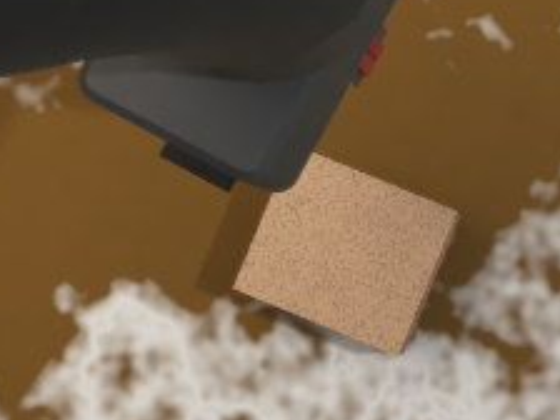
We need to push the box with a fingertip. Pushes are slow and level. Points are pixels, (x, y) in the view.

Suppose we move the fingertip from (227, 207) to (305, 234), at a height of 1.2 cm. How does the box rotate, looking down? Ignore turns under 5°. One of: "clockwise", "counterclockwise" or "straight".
straight
